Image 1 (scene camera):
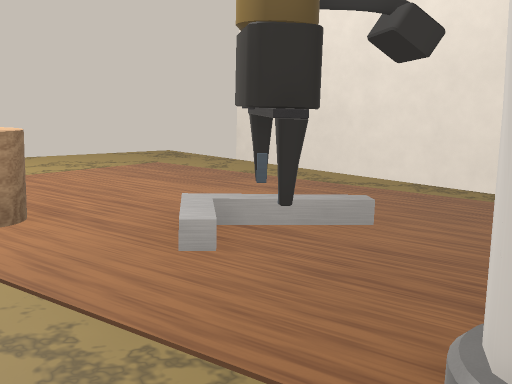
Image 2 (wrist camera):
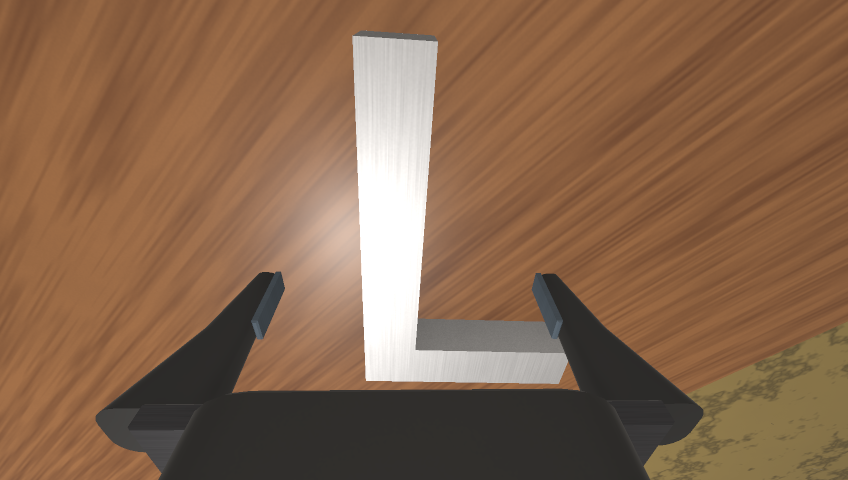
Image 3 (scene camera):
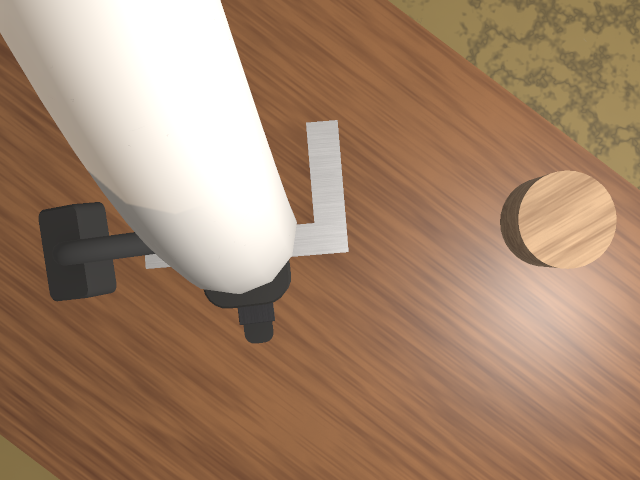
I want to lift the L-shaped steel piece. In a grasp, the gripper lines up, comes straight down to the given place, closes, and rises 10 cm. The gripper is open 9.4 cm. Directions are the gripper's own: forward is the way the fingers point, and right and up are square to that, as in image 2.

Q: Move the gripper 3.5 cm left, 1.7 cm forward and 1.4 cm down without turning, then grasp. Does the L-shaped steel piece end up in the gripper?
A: Yes

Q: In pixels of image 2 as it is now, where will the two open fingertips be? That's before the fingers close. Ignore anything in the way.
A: (218, 279) and (437, 280)
